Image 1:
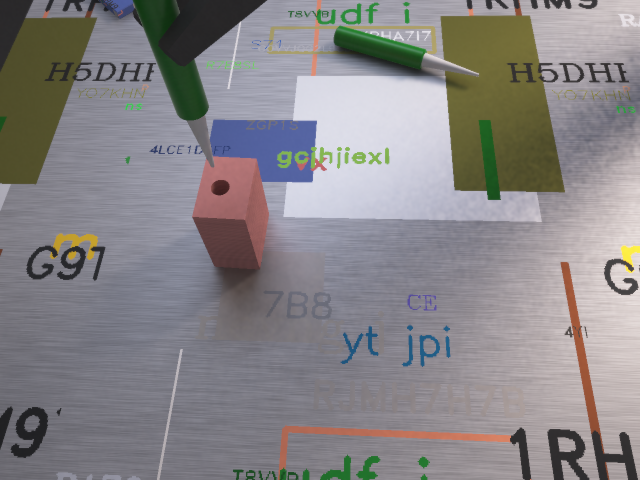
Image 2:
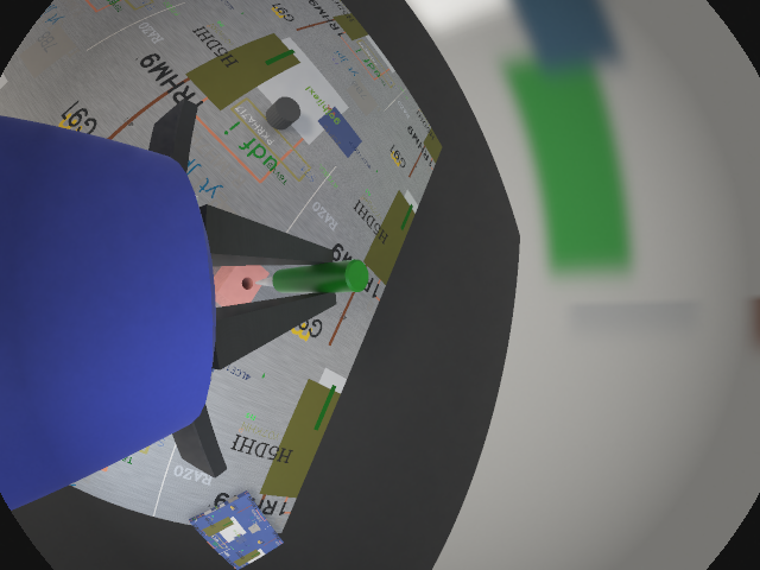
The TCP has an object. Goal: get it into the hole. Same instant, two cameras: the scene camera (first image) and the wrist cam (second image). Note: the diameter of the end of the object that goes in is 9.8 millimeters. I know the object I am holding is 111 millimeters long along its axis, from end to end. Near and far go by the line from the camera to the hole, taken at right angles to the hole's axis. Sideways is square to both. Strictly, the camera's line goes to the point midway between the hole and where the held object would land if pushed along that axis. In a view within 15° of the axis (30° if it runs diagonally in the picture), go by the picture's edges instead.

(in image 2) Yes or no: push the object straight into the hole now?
Yes. It's lined up and straight, so guide it straight in.
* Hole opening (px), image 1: (220, 187)
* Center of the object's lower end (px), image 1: (212, 166)
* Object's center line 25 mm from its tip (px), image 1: (201, 133)
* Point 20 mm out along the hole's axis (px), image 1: (212, 164)
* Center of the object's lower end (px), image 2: (256, 282)
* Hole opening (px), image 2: (247, 283)
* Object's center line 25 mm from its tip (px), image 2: (270, 281)
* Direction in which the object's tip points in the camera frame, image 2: [-0.76, 0.02, 0.64]
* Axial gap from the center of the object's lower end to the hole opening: 18.6 mm
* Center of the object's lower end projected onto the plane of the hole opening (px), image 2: (247, 283)
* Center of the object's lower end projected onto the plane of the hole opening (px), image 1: (220, 187)
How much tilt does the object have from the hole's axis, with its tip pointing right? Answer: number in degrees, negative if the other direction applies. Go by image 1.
+0.3
